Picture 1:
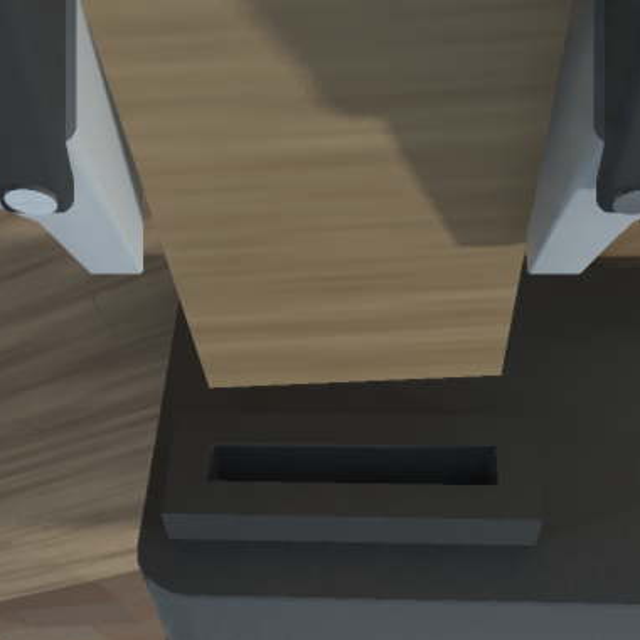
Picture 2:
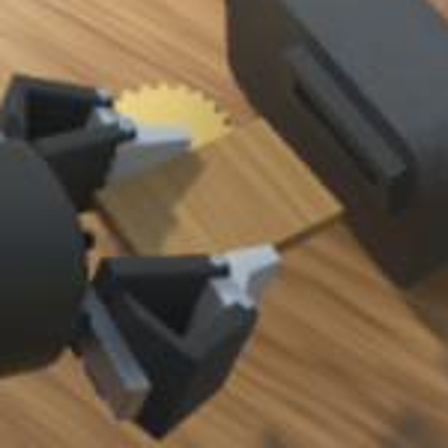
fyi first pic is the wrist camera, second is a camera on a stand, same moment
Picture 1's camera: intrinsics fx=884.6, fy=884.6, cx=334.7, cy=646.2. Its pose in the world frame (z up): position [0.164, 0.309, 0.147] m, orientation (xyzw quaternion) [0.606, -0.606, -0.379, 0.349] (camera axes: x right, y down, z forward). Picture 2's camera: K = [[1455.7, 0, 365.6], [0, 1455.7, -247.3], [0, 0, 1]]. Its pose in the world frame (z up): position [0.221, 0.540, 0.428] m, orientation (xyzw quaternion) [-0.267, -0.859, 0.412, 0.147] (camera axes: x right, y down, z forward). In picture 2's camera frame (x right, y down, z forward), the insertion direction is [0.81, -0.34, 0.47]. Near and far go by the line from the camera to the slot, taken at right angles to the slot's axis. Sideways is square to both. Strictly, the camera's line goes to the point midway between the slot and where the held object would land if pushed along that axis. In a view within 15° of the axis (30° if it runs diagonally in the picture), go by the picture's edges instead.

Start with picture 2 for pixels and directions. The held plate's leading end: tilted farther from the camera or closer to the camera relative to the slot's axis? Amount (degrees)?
9 degrees farther

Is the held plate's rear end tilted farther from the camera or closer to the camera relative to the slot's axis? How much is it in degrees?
9 degrees closer

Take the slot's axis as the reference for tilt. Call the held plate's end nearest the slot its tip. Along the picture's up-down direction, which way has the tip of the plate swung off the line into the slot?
Downward

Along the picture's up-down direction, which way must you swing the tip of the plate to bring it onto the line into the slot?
Upward

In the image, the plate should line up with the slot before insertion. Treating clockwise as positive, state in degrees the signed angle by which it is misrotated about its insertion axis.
-2°

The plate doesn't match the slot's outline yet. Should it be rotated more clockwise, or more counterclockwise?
It should be rotated more clockwise.

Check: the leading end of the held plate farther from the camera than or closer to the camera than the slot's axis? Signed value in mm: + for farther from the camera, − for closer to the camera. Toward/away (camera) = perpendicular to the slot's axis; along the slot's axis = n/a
7.4

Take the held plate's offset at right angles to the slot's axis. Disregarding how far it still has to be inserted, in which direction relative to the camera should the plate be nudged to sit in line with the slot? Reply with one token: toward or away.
toward
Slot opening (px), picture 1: (352, 463)
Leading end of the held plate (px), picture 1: (353, 365)
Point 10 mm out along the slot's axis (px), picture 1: (352, 418)
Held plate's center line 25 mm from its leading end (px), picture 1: (344, 239)
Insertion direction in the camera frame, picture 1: [0.02, 0.47, 0.88]
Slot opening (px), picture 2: (333, 133)
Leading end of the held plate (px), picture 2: (300, 168)
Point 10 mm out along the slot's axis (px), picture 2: (306, 148)
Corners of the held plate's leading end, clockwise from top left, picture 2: (262, 117), (344, 209), (341, 222), (260, 130)
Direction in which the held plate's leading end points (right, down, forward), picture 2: [0.78, -0.22, 0.59]
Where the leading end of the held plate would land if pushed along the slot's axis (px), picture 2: (332, 150)
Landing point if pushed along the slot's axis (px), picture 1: (353, 421)
